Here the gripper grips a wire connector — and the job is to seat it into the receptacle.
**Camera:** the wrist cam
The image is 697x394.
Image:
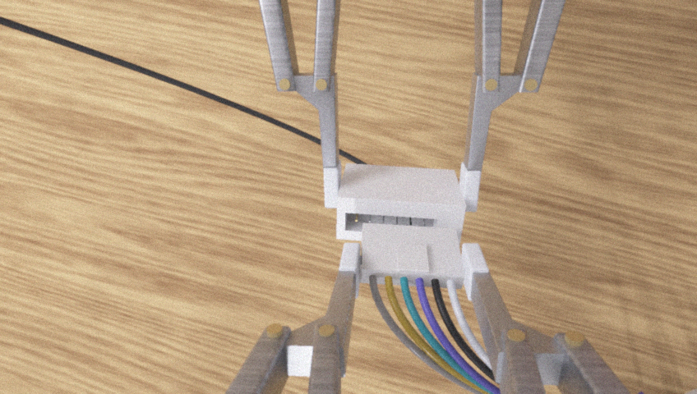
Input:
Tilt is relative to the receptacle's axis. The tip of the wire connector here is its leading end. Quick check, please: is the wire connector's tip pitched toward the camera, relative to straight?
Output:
Yes

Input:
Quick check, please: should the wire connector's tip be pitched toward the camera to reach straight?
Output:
No

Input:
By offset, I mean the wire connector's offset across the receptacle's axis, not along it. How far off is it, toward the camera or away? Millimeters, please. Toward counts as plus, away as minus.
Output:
-1.0 mm

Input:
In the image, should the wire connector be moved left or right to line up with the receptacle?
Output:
Left

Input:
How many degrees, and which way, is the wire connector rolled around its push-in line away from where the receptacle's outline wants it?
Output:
2° clockwise.

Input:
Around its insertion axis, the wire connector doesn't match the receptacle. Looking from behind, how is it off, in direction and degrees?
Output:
Clockwise by 2°

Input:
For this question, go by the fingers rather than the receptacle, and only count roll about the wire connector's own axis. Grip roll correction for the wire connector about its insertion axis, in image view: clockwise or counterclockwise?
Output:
counterclockwise

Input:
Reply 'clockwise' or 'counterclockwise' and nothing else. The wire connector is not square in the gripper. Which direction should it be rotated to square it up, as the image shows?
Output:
counterclockwise

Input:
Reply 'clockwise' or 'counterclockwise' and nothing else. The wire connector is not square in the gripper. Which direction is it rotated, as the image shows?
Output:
clockwise
